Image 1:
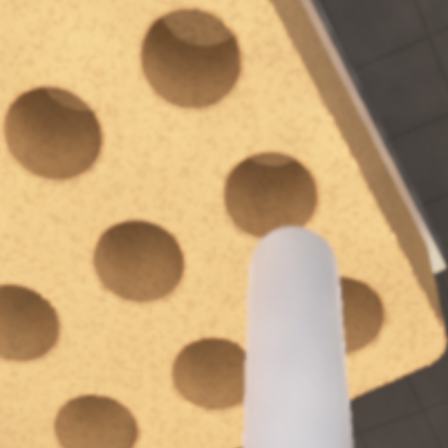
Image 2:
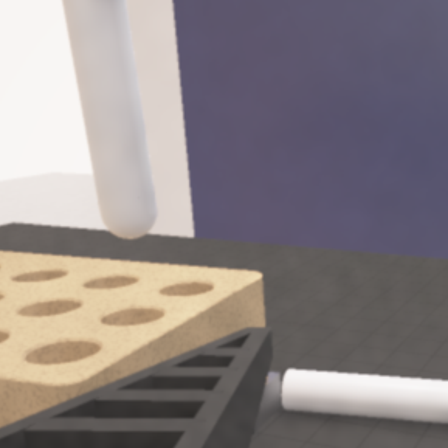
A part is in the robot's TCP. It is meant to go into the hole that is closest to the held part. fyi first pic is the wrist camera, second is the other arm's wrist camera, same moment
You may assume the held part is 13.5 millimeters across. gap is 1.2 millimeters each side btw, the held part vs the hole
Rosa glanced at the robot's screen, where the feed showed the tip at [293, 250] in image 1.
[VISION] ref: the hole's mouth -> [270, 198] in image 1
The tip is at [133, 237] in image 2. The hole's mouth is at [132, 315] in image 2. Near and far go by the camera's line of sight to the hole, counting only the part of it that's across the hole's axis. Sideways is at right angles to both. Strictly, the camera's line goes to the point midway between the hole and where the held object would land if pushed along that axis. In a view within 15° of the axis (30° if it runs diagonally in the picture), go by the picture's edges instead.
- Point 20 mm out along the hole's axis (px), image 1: [268, 251]
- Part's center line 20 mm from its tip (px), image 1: [294, 319]
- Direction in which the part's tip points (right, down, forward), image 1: [-0.03, -0.62, 0.78]
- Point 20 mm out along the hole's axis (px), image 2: [123, 240]
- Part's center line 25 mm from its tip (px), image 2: [116, 135]
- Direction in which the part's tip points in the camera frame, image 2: [0.03, 0.93, 0.36]
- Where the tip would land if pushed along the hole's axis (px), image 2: [142, 317]
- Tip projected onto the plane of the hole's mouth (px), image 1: [292, 193]

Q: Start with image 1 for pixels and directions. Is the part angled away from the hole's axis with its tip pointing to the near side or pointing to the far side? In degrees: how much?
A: 3° to the near side

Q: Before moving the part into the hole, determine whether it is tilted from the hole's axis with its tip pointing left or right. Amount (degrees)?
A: 1° left

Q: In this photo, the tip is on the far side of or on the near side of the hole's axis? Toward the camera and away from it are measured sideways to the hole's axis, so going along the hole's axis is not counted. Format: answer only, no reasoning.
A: Near side

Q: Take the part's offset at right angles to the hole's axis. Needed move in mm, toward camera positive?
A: -1.0 mm

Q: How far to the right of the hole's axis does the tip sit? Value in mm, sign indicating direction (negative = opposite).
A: +3.7

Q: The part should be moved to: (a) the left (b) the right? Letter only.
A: a
